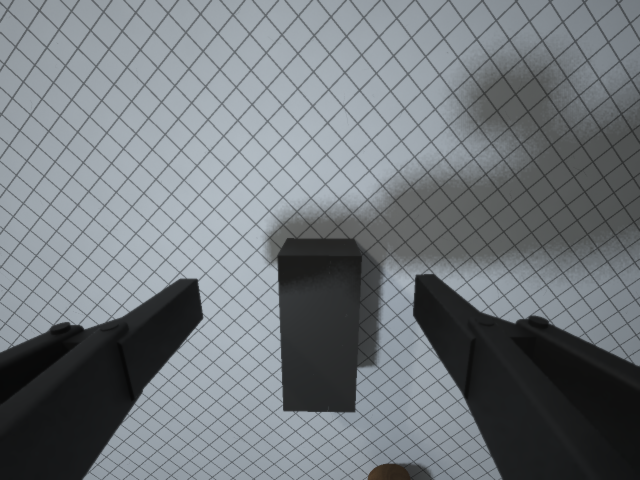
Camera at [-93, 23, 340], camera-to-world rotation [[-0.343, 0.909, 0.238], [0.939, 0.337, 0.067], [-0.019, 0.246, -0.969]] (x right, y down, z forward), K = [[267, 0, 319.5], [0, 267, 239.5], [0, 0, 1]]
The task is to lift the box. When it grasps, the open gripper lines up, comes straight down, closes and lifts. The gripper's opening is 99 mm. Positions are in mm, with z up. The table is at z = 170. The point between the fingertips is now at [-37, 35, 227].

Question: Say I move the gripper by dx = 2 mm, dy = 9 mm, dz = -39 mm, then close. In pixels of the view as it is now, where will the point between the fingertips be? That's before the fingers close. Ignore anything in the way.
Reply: [322, 276]

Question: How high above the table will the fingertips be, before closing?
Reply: 18 mm

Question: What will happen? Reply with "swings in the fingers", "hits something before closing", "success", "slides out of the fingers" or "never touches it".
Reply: success

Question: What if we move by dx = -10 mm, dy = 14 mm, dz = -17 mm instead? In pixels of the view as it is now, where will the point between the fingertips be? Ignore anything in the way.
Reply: [340, 275]

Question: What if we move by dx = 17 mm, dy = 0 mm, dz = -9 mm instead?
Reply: [297, 317]
